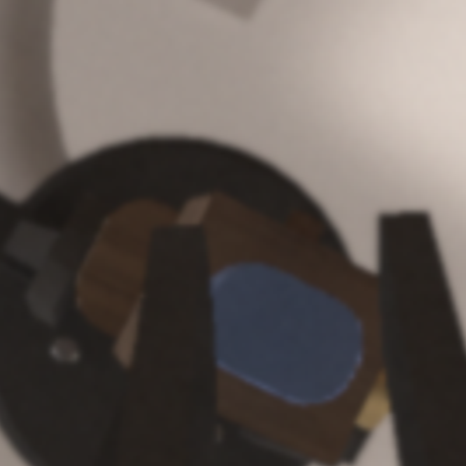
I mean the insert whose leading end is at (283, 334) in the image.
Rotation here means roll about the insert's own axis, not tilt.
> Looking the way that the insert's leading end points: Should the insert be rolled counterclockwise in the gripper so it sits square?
yes
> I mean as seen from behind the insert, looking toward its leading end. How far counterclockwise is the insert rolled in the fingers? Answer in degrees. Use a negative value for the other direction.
-4
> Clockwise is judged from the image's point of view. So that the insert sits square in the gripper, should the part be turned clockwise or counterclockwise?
clockwise
